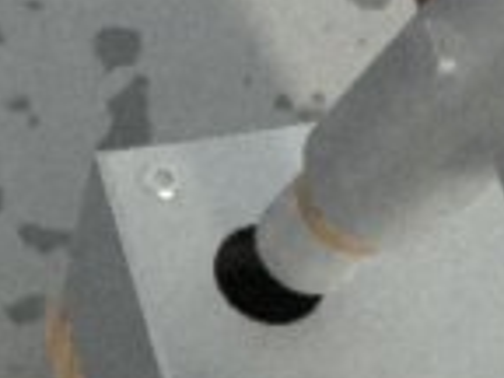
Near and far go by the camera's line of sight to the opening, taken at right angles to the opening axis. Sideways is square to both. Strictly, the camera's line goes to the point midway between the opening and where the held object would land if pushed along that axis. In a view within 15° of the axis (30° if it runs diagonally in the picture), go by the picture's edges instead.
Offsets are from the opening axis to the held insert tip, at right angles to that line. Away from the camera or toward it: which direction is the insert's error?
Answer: Away from the camera.
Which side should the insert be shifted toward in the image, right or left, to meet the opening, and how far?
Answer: Left, 2 mm
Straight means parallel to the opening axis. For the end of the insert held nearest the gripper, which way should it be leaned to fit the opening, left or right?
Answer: left
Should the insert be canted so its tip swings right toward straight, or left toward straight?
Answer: Right
